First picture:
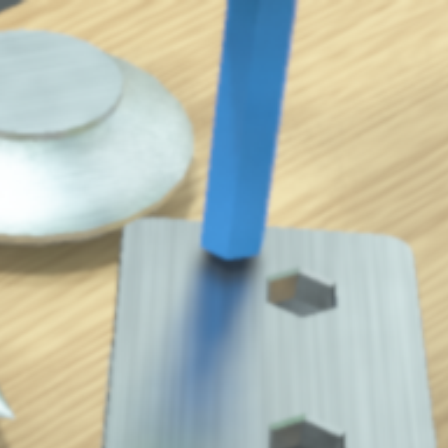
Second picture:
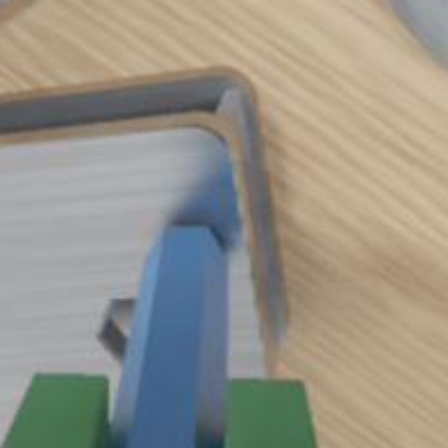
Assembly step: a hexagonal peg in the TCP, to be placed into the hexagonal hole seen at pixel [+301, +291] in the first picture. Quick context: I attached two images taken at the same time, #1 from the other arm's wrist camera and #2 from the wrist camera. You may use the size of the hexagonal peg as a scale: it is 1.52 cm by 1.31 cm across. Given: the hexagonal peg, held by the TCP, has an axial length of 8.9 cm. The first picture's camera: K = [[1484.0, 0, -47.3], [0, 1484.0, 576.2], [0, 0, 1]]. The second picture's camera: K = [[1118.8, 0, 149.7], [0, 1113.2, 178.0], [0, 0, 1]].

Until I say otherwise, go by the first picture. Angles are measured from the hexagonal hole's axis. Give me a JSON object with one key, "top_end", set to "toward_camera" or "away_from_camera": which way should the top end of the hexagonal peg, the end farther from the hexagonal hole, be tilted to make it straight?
{"top_end": "toward_camera"}
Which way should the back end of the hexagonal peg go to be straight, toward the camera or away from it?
Toward the camera, by 6.9°.
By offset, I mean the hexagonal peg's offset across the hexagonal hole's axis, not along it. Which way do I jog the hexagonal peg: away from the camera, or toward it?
toward
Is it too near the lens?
No
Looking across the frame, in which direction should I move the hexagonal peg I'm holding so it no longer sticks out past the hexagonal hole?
To the right.
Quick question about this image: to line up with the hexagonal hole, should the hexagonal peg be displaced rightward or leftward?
It should be displaced rightward.
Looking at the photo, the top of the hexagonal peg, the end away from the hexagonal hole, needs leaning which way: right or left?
right
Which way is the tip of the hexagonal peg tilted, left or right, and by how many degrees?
Right, 2.6 degrees
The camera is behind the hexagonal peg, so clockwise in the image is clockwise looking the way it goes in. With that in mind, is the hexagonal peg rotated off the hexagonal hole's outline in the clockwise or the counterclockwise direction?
It's rotated off in the clockwise direction.
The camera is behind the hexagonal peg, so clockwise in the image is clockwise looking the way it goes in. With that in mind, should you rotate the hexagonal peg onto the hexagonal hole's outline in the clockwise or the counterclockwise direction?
Rotate it in the counterclockwise direction.
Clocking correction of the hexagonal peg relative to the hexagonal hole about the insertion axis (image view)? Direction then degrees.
CCW 9.5 deg
